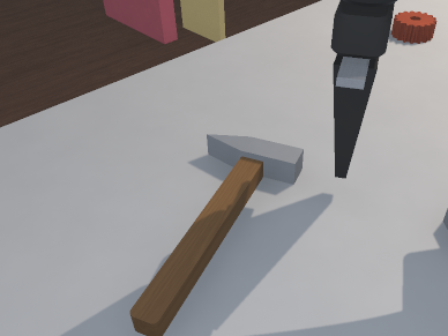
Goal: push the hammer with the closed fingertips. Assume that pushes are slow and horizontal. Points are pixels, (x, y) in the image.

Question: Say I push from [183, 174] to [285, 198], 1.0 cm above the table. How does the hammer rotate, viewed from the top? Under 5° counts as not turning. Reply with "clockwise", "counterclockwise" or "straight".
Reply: counterclockwise
